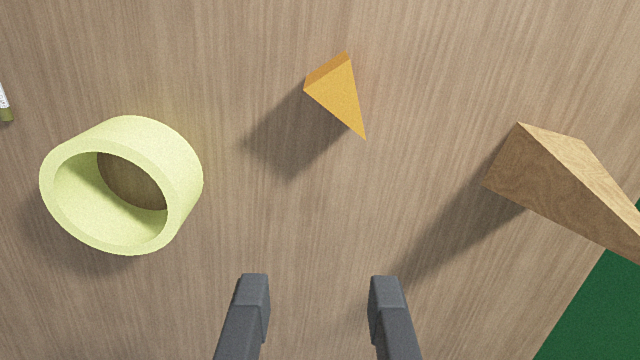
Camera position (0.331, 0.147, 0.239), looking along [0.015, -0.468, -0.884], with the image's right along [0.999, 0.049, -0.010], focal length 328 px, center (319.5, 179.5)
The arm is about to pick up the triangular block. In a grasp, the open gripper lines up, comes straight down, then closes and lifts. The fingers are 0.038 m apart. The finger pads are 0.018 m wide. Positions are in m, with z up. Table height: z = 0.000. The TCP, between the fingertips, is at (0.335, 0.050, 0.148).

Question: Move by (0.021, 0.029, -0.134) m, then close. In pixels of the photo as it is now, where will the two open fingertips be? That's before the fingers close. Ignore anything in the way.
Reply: (326, 118) and (380, 118)

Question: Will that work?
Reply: Yes.

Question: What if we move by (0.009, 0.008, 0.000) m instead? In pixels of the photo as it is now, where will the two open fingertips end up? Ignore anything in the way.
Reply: (292, 279) and (393, 280)

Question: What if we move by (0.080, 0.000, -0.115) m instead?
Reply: (408, 170) and (463, 171)

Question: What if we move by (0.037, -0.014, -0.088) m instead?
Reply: (347, 206) and (406, 207)

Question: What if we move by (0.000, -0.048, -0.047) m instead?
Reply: (283, 290) and (348, 291)

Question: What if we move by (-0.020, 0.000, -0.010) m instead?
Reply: (224, 272) and (316, 273)

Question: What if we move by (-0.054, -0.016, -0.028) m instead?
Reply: (166, 266) and (245, 267)

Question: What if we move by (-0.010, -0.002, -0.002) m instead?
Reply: (244, 291) and (341, 293)

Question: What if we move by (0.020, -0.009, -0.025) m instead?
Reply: (321, 267) and (403, 269)
